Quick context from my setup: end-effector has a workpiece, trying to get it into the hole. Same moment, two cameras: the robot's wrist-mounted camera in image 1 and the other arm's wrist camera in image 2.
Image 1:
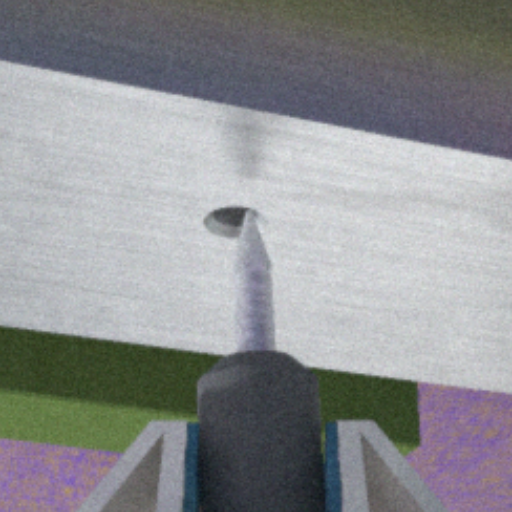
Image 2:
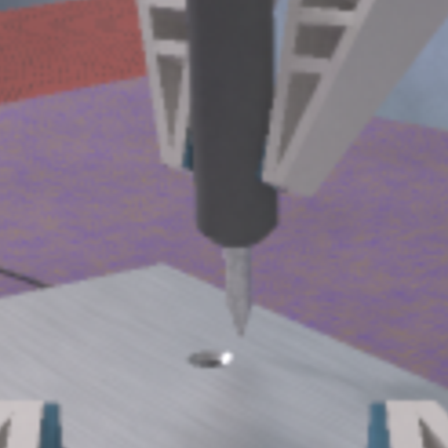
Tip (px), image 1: (249, 211)
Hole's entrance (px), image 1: (235, 222)
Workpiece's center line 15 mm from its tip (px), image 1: (256, 362)
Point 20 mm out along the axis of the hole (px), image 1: (234, 411)
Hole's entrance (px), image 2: (209, 359)
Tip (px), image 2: (240, 338)
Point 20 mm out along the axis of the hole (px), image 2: (206, 218)
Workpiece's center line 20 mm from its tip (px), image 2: (236, 203)
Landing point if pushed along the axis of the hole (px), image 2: (241, 350)
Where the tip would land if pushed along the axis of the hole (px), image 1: (249, 194)

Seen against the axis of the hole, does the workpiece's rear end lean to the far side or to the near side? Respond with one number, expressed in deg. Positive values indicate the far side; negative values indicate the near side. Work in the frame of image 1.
5

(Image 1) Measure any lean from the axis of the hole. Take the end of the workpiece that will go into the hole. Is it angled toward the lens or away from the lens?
Toward the lens

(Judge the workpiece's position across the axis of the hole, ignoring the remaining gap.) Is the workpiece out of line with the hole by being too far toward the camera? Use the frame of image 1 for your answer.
Yes

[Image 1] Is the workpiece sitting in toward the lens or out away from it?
in

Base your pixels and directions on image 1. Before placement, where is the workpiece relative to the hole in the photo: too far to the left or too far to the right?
It's too far to the right.

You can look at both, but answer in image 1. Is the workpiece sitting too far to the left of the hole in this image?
No

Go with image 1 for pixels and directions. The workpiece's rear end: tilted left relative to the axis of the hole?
No

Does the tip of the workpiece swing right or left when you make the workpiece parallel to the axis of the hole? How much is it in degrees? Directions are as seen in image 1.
Right, 3°

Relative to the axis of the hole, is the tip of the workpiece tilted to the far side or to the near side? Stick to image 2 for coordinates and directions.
Far side
